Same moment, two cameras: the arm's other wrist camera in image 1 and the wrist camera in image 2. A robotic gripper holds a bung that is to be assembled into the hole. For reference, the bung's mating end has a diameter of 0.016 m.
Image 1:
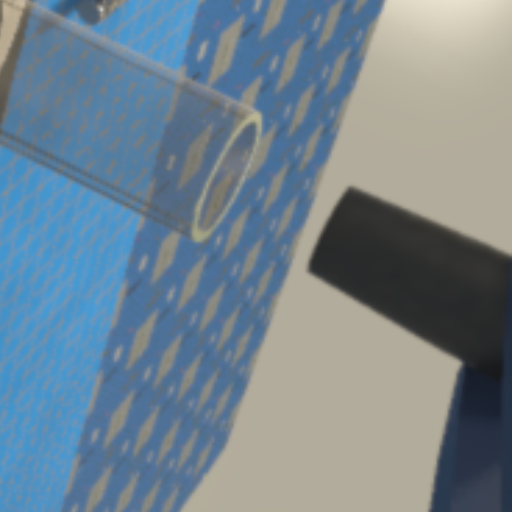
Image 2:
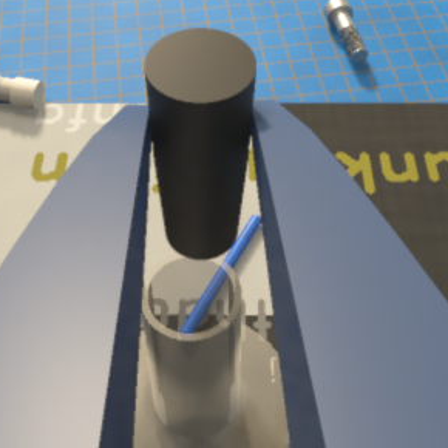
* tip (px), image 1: (329, 229)
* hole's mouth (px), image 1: (228, 177)
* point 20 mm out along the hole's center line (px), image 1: (358, 241)
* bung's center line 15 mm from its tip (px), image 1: (426, 278)
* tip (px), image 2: (201, 229)
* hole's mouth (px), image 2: (190, 293)
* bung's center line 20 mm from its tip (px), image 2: (201, 156)
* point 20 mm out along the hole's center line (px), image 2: (187, 231)
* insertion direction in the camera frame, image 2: [0.02, 0.73, 0.68]
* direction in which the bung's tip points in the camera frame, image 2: [0.00, 0.74, 0.68]
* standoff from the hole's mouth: 15.0 mm
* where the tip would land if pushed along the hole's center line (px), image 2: (203, 275)
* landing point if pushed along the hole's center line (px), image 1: (234, 182)

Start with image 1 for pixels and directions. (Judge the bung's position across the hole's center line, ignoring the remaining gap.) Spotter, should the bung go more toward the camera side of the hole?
Yes

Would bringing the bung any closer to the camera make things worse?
No

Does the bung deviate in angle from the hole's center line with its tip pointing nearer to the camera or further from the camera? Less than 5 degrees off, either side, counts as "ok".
ok

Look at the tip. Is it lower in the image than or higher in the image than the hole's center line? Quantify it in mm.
lower, 0.2 mm

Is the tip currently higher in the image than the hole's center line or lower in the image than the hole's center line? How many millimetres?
lower, 0.2 mm

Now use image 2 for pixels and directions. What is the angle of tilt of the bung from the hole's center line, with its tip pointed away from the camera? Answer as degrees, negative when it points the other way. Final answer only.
0
